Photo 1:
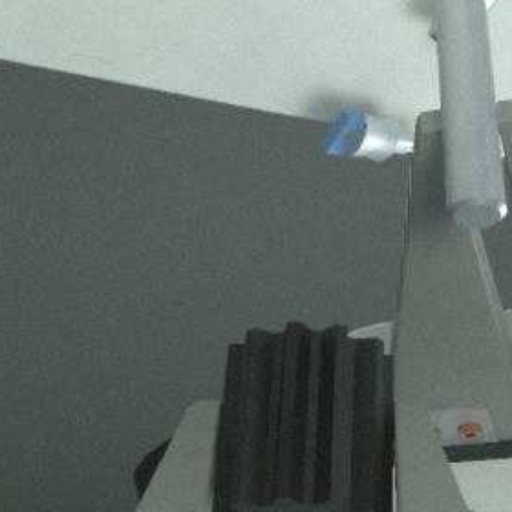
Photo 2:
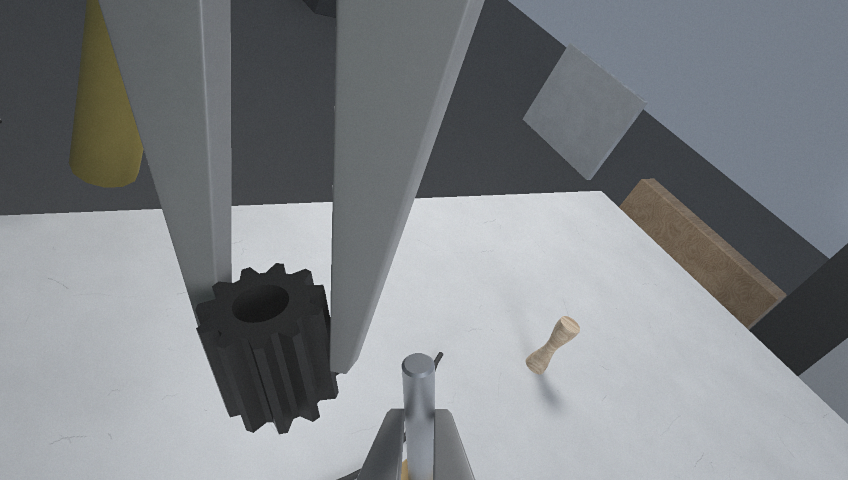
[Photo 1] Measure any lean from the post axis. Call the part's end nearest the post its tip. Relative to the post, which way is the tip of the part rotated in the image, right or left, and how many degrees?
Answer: Right, 2 degrees

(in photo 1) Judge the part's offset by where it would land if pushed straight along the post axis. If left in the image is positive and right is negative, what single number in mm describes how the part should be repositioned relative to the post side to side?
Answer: -22 mm

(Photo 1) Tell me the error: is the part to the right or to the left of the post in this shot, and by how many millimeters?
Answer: To the left, 22 millimeters

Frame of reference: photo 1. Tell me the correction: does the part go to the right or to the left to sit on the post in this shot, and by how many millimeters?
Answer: To the right, 22 millimeters

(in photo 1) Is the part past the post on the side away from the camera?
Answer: Yes

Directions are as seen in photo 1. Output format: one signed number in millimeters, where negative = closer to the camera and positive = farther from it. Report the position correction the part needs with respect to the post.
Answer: -19

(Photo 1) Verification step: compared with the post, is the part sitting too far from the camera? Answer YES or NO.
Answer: YES
